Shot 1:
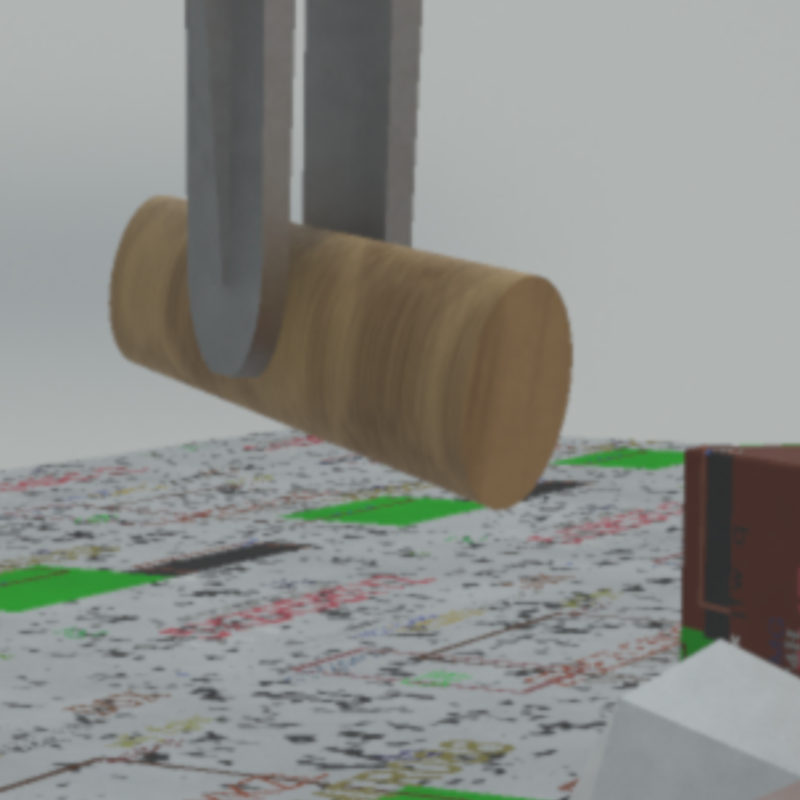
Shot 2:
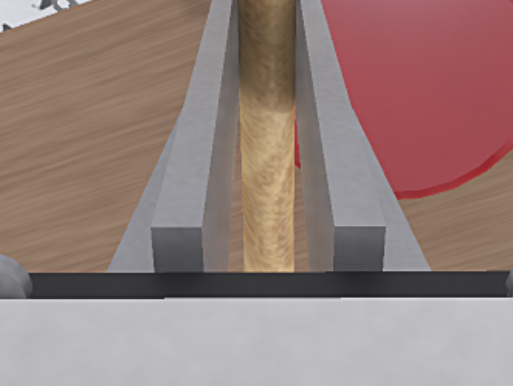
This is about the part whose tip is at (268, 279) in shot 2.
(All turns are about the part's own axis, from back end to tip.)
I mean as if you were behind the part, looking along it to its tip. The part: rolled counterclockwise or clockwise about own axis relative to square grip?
Counterclockwise

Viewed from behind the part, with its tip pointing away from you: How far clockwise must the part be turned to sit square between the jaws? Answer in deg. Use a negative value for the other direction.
9
